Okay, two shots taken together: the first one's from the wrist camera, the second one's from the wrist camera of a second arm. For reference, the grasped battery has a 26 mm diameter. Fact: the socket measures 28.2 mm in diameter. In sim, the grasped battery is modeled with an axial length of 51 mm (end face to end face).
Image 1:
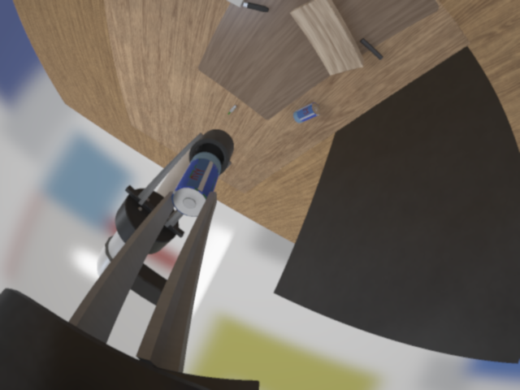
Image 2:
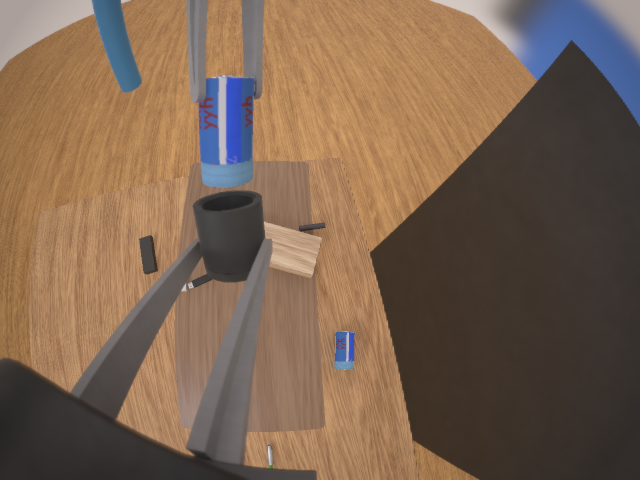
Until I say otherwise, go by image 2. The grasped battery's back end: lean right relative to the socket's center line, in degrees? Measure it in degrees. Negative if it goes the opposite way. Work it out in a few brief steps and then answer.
Tip at [227, 179]
50 mm back along its center line: [226, 78]
If it were straight, that would be at [221, 79]
The difference has a component of 5.1 px right
At about 2.13 px/mm, that's 5.1 / 2.13 = 2.4 mm
Its back end leans asin(2.4 / 50) = 3° that way, so its tip points left
Answer: 3

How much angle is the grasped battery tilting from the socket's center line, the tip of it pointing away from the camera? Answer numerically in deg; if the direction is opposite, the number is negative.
6

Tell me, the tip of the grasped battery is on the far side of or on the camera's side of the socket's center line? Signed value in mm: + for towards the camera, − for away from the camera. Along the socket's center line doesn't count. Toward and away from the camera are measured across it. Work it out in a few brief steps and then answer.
Image 2: tip at [227, 179], socket at [227, 200]
Image 1: tip at [206, 166], socket at [208, 158]
Let g be the gap along the axis, d the offset away from image 2's camera, and s the offset to the right in image 2
s ≈ 1.5 mm
In image 2 it looks 10.7 mm out along the axis: 0.96 g + 0.29 d = 10.7
In image 1 it looks 6.2 mm out along the axis: 0.41 g - 0.9 d - 0.13 s = 6.2
Solving: g = 11.7 mm, d = -1.8 mm
Answer: 1.8
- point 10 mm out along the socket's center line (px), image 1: [205, 162]
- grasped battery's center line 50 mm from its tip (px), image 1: [189, 202]
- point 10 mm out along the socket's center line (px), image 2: [225, 181]
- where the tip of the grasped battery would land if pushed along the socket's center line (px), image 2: [230, 200]
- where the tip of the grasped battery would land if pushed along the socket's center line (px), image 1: [209, 161]
